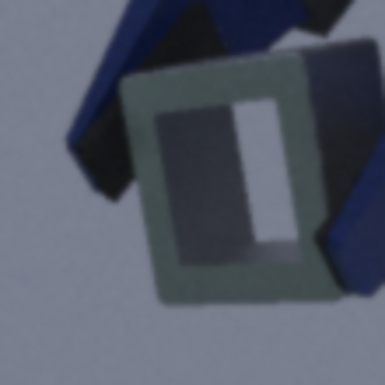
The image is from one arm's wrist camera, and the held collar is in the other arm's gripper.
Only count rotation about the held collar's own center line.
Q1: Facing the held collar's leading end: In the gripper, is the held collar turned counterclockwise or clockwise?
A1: Counterclockwise

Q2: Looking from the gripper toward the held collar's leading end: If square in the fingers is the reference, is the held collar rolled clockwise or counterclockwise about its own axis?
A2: Clockwise
